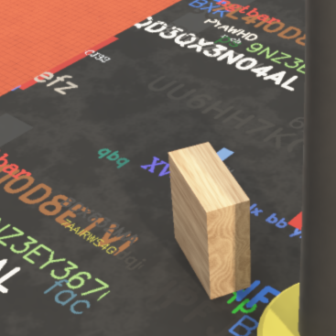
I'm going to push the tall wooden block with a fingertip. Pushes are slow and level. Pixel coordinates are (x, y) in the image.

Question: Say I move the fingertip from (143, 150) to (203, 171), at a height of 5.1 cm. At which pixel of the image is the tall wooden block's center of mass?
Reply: (209, 220)

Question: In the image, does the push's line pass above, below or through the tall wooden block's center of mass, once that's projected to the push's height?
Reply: Above it

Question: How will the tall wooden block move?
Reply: It slides, and turns clockwise by about 20° (seen from above).
